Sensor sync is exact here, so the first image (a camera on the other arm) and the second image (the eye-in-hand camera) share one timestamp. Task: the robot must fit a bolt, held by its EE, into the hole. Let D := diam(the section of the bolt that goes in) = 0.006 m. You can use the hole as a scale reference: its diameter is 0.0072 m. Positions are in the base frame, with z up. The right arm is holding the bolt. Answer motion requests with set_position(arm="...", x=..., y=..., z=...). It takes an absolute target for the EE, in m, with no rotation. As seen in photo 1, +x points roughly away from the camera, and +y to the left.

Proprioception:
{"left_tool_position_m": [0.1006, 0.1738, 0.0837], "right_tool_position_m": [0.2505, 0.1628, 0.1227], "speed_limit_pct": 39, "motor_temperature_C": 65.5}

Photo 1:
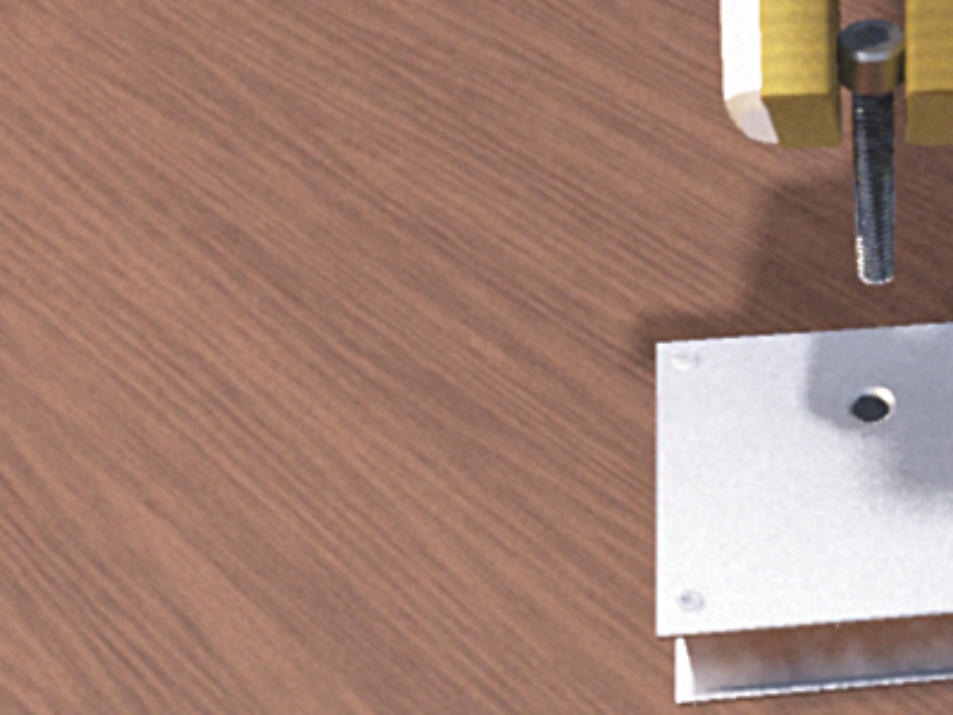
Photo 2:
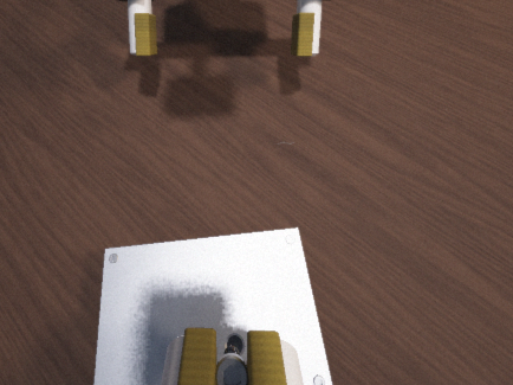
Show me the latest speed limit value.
39%
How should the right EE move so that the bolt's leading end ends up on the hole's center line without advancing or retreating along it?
set_position(arm="right", x=0.2509, y=0.1632, z=0.1227)
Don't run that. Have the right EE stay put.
set_position(arm="right", x=0.2505, y=0.1628, z=0.1227)
